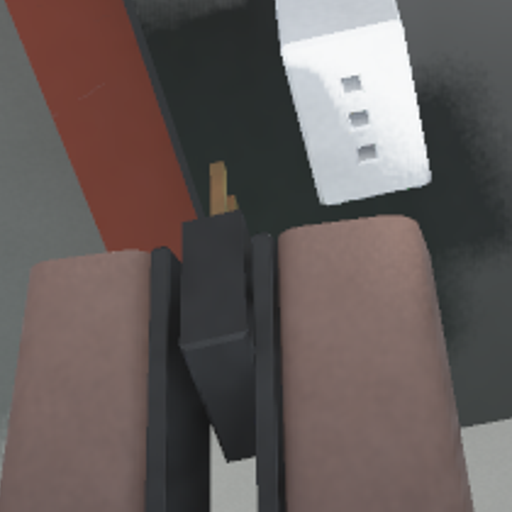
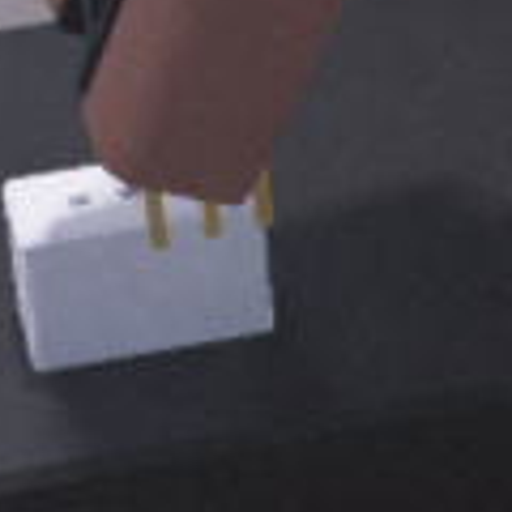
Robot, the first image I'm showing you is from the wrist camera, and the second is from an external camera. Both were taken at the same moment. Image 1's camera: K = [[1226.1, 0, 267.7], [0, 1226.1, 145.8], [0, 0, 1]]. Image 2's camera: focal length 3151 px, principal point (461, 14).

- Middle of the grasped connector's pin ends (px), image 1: (229, 201)
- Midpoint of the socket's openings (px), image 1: (359, 120)
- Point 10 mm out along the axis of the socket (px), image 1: (375, 197)
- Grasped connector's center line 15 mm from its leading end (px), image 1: (233, 325)
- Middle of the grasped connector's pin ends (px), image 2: (212, 233)
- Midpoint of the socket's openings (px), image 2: (131, 190)
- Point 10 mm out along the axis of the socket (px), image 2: (116, 58)
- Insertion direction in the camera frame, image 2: [0.06, 0.91, 0.42]
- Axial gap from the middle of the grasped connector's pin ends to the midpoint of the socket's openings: 2.1 mm
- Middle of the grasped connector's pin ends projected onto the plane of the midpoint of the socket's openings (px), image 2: (215, 261)
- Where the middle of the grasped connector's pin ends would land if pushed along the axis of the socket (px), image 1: (228, 186)
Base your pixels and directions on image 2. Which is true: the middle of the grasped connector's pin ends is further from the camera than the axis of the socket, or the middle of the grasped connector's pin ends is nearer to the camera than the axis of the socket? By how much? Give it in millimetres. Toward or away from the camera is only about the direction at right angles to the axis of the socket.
11.3 mm nearer
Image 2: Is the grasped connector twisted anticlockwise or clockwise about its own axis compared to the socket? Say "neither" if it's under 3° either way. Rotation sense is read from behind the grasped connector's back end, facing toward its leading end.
neither
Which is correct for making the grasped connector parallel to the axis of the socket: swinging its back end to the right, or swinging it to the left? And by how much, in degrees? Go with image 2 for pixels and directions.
2.3° right
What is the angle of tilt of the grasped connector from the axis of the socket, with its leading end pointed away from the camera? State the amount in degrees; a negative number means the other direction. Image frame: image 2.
+0.2
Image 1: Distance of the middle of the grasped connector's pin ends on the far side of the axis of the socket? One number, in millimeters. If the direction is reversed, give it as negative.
+5.0
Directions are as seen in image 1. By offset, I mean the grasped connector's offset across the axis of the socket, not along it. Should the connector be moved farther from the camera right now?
No
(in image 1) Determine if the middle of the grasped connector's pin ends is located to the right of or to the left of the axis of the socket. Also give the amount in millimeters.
11.3 mm left
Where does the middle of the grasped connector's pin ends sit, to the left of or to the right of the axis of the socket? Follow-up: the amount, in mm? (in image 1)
11.3 mm left
